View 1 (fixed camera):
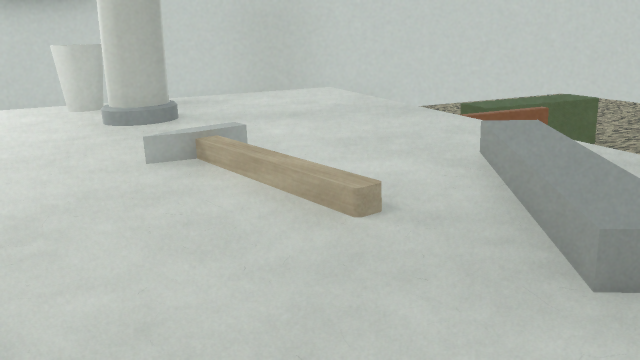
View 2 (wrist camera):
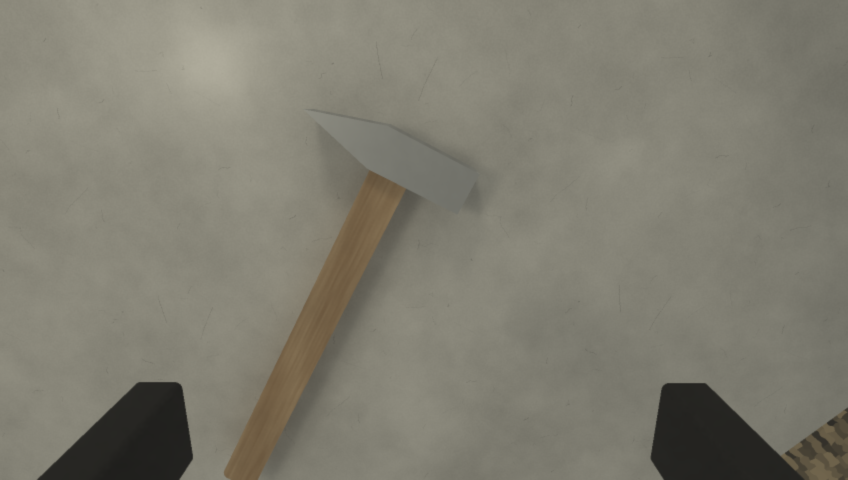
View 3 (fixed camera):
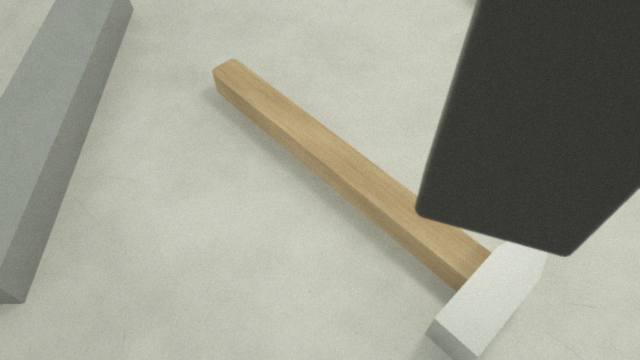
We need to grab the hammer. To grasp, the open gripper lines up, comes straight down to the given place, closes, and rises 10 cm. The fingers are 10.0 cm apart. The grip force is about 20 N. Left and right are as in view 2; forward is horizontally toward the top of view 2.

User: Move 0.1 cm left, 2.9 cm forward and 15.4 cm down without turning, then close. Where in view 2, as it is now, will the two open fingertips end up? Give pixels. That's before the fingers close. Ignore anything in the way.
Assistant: [322, 180] and [517, 181]

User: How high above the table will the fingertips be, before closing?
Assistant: 0.8 cm

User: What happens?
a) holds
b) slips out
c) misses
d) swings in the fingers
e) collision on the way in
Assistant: a

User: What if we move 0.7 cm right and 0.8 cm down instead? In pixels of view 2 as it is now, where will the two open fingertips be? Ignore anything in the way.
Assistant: [236, 400] and [670, 401]

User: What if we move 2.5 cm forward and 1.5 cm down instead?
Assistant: [205, 287] and [638, 288]

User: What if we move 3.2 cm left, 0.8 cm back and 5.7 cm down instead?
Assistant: [179, 333] and [476, 334]

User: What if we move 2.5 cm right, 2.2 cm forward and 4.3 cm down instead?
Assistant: [335, 262] and [679, 263]
